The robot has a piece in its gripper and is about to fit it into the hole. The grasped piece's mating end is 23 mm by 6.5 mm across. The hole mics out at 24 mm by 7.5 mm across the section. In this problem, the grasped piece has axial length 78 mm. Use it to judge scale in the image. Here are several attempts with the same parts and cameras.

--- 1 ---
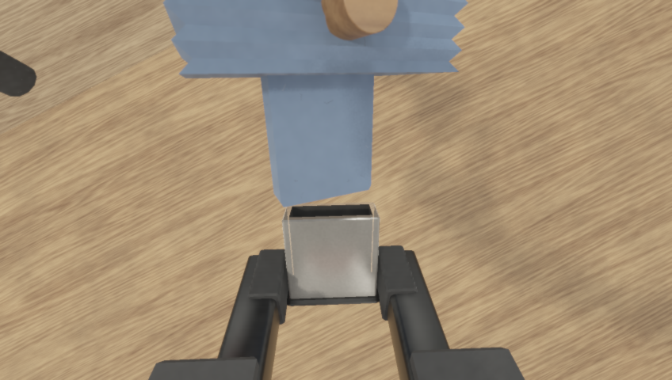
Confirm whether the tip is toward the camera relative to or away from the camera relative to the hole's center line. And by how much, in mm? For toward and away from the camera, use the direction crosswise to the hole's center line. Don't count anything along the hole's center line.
toward, 11 mm
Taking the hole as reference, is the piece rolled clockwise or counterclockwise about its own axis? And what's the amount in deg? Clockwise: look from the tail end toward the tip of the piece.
counterclockwise, 24°
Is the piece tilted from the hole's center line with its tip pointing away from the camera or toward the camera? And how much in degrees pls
0°
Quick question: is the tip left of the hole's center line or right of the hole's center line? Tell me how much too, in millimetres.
left, 2 mm
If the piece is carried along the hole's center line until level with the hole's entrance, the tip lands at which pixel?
[325, 229]
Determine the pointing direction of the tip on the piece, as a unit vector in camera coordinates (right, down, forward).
[0.02, 0.93, 0.37]

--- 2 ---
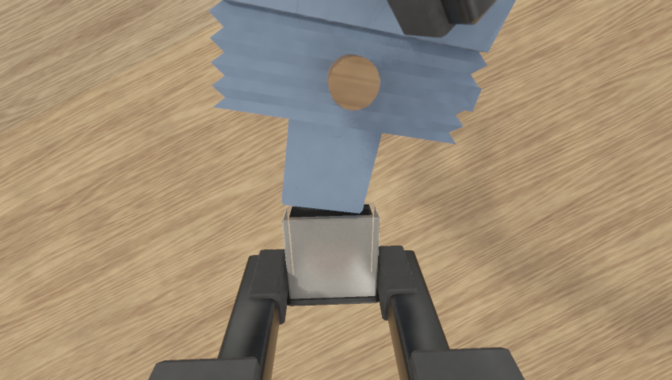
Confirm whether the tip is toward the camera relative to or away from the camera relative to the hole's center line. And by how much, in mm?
0 mm
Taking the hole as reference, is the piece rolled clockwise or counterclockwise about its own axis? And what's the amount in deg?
counterclockwise, 2°
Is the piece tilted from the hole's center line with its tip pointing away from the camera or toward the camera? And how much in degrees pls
away, 7°
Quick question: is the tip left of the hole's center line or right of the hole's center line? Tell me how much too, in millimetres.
left, 3 mm
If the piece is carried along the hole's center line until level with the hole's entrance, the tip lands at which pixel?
[322, 210]
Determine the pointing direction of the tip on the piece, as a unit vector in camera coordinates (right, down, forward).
[-0.17, 0.87, 0.46]

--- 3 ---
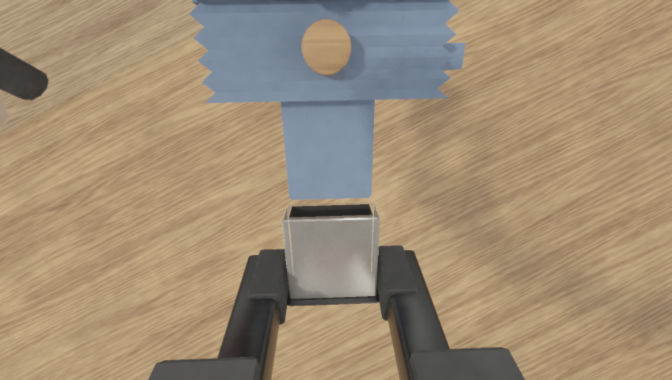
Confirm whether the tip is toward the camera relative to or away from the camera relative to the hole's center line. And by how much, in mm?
0 mm
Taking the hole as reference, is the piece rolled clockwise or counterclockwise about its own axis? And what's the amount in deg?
0°
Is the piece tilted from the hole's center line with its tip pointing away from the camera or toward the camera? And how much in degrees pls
0°
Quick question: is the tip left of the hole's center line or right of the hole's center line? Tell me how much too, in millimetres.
0 mm
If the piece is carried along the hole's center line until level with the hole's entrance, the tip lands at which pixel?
[330, 210]
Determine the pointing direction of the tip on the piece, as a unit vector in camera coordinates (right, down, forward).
[0.02, 0.93, 0.37]

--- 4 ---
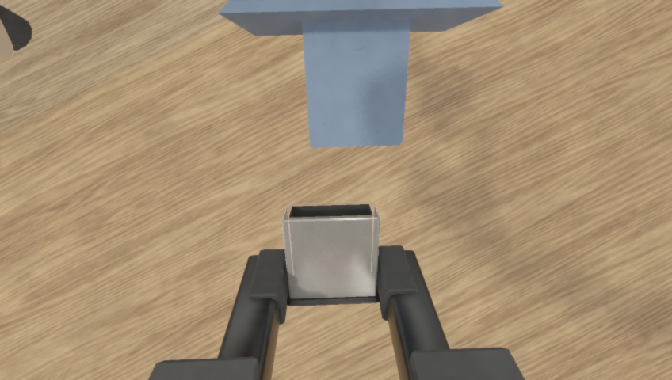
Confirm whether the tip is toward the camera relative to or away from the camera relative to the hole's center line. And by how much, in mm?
toward, 3 mm
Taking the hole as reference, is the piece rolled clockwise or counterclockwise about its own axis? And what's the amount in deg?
0°
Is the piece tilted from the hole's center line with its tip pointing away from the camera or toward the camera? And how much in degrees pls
away, 1°
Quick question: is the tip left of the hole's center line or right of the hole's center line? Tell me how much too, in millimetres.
right, 7 mm
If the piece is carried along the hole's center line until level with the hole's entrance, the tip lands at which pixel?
[354, 214]
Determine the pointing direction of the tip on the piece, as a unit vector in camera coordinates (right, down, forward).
[0.03, 0.93, 0.38]

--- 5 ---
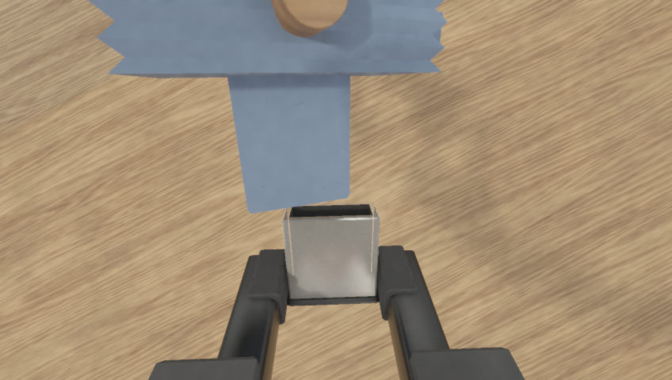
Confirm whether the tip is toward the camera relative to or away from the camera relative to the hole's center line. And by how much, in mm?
toward, 14 mm
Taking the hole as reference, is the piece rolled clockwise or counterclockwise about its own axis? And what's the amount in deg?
counterclockwise, 18°
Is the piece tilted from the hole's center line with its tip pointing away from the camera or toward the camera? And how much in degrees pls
0°
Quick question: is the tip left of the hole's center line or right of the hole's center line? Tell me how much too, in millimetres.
left, 8 mm
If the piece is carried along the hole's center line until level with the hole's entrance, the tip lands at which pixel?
[301, 237]
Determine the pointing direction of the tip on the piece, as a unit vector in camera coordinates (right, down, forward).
[0.02, 0.93, 0.37]

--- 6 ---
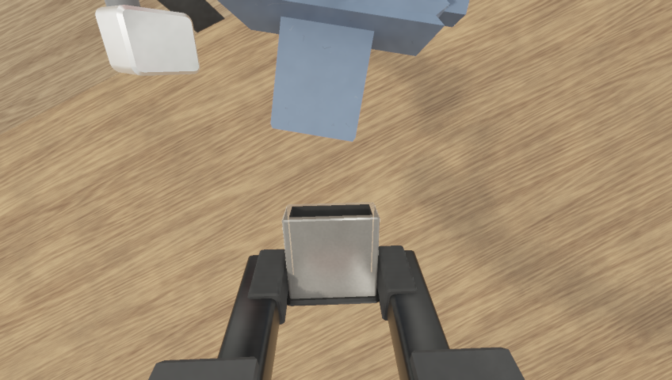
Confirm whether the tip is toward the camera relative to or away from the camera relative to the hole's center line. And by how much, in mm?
away, 3 mm
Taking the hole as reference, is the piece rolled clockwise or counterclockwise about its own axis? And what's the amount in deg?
clockwise, 6°
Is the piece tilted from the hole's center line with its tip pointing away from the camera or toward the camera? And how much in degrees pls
toward, 6°
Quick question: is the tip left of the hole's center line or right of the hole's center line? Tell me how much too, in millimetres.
left, 4 mm
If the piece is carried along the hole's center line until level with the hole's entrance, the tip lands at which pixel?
[317, 206]
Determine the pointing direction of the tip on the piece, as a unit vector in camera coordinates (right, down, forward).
[-0.16, 0.95, 0.25]

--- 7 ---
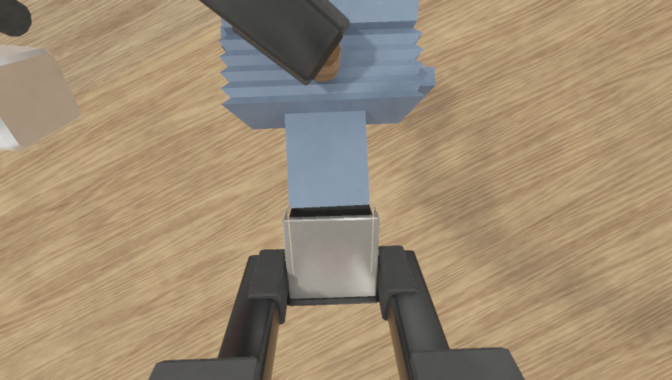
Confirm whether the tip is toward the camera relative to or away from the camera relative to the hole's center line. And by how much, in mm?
0 mm
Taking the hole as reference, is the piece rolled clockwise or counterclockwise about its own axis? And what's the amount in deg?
0°
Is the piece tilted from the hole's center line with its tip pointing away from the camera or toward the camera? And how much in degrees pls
toward, 22°
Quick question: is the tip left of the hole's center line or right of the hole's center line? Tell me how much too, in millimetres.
0 mm
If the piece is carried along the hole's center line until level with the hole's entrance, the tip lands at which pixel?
[329, 210]
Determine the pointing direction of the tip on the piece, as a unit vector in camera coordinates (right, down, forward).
[0.05, 1.00, 0.00]

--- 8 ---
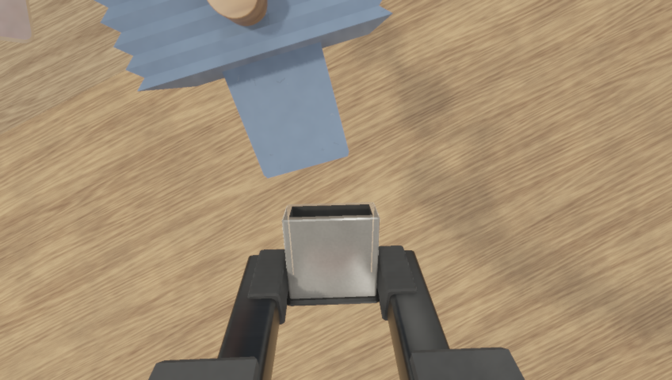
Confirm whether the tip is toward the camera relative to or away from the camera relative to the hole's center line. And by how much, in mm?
toward, 1 mm
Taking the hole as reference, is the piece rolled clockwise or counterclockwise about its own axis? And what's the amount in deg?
counterclockwise, 1°
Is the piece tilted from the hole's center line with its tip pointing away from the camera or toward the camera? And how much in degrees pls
away, 1°
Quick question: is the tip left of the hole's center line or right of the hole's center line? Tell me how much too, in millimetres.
left, 6 mm
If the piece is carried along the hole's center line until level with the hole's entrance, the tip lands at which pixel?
[310, 213]
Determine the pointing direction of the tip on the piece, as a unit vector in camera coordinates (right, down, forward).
[0.26, 0.88, 0.39]
